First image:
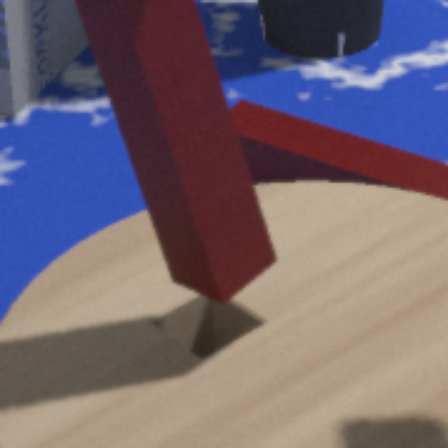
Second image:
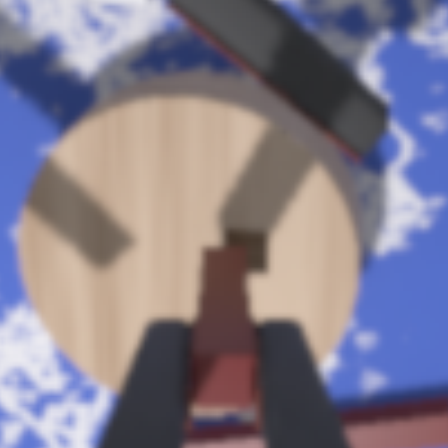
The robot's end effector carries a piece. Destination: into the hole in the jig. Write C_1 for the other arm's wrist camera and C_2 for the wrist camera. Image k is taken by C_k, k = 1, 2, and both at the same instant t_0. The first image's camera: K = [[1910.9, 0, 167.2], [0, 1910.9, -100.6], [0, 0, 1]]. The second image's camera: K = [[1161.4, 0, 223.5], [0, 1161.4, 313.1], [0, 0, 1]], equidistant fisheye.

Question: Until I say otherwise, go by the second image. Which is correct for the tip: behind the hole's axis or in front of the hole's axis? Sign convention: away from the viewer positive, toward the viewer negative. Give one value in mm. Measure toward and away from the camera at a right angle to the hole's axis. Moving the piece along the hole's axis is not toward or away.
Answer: +1
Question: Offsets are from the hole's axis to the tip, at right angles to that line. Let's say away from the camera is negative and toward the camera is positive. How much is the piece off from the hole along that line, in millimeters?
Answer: -1 mm
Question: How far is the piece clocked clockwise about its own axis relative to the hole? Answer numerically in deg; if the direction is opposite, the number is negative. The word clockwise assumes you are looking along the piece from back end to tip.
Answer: -2
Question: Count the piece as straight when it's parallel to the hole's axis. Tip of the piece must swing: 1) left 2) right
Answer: 2
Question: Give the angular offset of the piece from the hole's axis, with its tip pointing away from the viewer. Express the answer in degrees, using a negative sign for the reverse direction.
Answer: +12
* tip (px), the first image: [225, 273]
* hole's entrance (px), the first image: [206, 320]
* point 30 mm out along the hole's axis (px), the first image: [194, 70]
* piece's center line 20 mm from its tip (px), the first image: [171, 111]
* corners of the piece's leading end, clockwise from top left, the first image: [173, 284], [227, 241], [278, 263], [224, 307]
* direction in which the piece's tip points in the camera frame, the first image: [0.28, 0.88, 0.39]
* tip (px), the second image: [223, 268]
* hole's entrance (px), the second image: [245, 252]
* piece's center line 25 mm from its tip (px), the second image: [223, 304]
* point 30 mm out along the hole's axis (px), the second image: [220, 322]
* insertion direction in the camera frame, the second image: [0.15, -0.43, 0.89]
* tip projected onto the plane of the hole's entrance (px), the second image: [229, 252]
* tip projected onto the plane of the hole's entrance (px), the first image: [228, 331]
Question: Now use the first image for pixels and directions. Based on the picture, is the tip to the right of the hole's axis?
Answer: yes
